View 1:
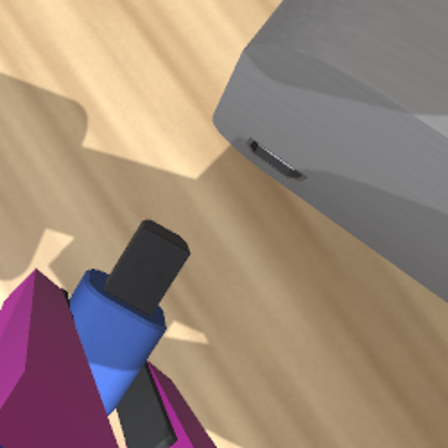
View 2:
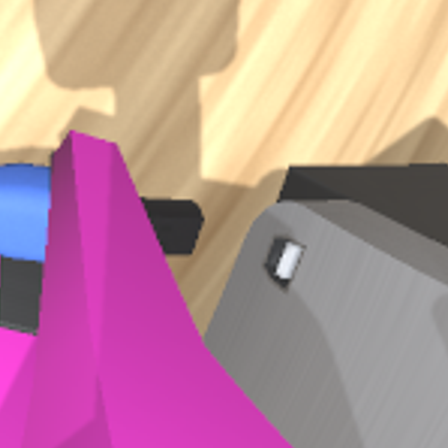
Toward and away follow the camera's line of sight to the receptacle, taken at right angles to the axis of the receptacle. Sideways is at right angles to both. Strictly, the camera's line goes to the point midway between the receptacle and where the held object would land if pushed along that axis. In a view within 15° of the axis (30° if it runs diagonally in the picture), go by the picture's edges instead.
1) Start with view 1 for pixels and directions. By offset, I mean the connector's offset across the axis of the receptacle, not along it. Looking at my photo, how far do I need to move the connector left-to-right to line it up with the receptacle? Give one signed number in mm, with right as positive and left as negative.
+5.7 mm

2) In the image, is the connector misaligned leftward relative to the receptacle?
Yes

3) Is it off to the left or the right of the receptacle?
left

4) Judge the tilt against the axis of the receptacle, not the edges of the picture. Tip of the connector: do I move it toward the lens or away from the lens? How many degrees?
Away from the lens, 13.6°

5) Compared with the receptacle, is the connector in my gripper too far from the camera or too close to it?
It's too far from the camera.

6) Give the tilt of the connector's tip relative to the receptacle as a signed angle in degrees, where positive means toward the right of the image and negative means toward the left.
-6.2°
